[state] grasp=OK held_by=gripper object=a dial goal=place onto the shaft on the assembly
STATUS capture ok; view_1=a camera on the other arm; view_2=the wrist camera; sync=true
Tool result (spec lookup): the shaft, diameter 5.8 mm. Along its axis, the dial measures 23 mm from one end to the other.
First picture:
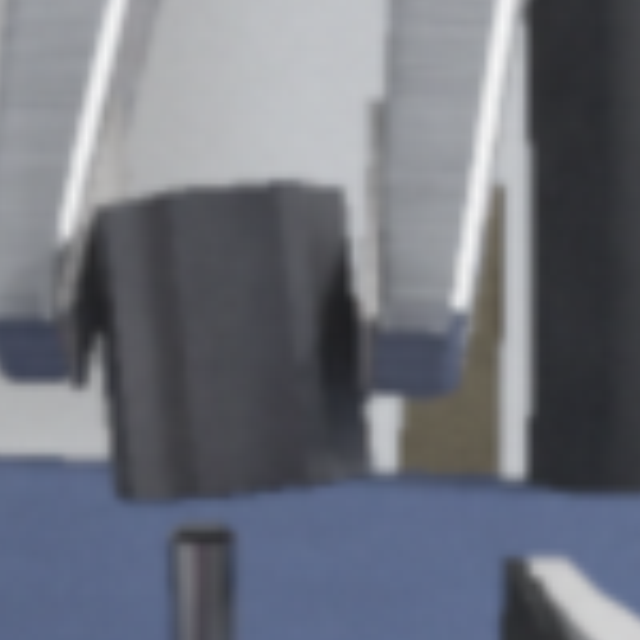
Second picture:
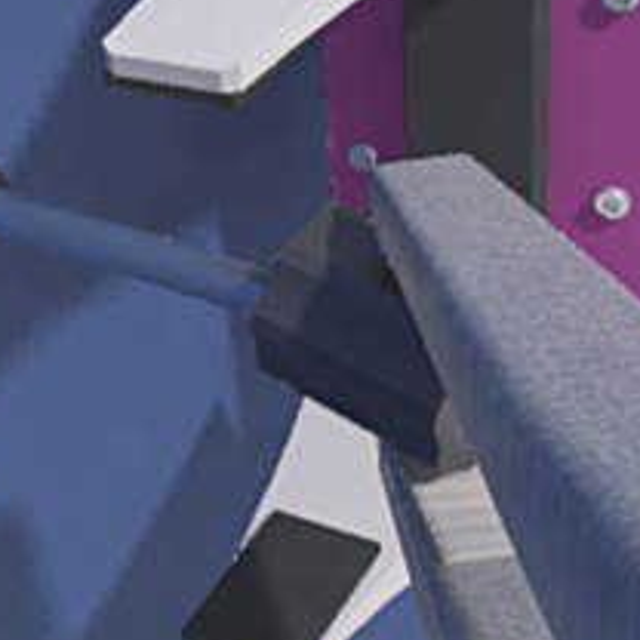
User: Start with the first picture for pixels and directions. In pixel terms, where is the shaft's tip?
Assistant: (202, 526)
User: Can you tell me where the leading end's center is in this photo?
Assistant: (243, 488)
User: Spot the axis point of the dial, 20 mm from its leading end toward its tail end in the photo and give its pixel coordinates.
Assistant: (218, 244)
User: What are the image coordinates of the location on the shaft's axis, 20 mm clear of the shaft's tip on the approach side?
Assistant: (200, 279)
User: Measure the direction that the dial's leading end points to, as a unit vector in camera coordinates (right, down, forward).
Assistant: [0.10, 0.99, 0.03]
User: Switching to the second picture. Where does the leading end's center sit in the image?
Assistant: (311, 288)
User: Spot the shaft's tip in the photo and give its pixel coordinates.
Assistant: (293, 302)
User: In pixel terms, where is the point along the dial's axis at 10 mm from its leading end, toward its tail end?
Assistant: (388, 326)
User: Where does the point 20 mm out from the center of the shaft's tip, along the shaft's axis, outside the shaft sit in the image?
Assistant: (460, 355)
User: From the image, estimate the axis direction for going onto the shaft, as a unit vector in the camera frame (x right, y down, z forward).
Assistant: [-0.73, -0.25, 0.64]
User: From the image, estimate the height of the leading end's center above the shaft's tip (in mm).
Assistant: 3.0 mm
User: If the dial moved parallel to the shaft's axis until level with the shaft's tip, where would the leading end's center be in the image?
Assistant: (288, 281)
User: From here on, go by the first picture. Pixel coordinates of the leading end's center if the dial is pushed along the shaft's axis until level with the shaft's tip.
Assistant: (243, 524)
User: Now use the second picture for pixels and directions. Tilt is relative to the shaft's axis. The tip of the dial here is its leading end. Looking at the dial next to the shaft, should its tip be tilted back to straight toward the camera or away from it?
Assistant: Its tip should be tilted back toward the camera.
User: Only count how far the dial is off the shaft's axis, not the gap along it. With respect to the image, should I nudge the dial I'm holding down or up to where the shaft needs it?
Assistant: down
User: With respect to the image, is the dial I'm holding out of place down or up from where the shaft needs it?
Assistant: up
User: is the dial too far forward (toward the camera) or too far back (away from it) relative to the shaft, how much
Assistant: too far forward, 2.6 mm
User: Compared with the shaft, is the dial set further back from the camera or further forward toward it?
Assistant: Further forward
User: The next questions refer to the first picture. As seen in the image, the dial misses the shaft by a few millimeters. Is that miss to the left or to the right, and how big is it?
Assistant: To the right, 3.3 mm
